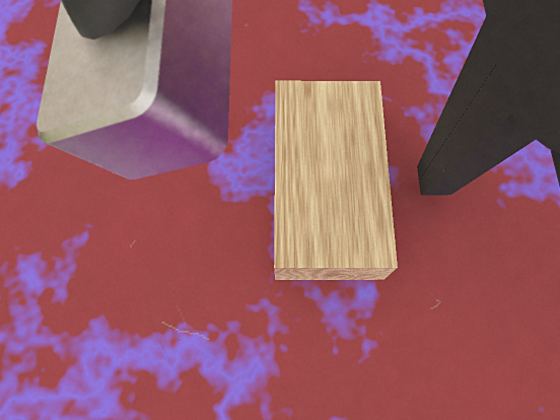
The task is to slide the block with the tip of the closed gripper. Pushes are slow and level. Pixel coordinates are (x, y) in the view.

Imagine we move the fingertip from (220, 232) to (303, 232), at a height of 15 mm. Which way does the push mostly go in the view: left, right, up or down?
right

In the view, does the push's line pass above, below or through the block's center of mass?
Below it

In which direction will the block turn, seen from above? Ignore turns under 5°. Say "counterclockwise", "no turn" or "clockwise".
counterclockwise
